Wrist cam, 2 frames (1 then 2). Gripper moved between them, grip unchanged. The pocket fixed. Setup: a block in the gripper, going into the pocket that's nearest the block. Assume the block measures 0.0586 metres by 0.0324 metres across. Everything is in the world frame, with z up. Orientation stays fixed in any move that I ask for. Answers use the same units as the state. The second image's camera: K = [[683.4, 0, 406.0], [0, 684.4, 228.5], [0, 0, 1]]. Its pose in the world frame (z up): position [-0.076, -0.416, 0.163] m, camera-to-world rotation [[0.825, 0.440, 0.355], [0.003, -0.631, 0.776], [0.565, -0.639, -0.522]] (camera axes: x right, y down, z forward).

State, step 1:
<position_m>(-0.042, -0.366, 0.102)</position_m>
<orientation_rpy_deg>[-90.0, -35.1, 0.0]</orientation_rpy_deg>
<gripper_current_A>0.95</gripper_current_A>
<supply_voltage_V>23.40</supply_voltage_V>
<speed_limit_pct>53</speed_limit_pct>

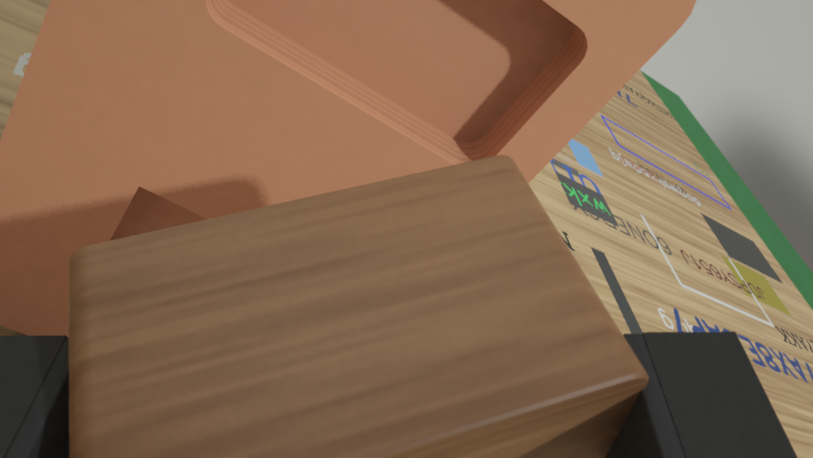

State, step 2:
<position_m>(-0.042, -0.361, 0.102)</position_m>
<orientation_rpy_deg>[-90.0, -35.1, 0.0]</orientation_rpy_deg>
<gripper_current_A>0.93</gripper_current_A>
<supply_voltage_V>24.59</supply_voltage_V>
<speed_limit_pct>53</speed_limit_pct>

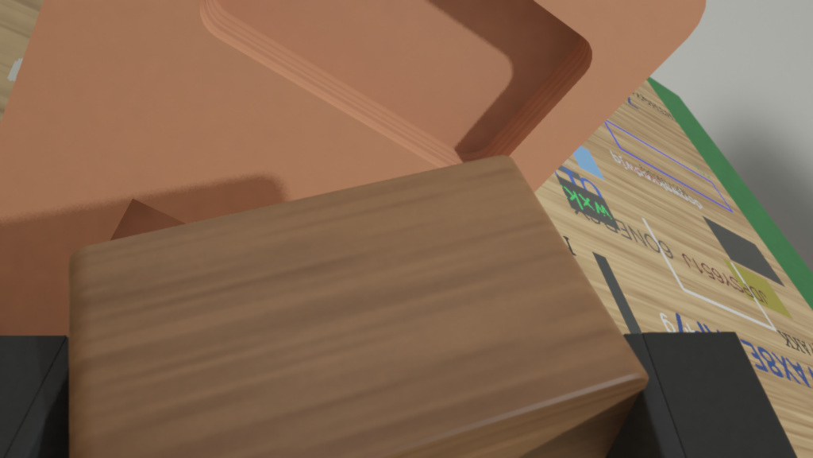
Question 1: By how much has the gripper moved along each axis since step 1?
(0.000, 0.005, 0.000)
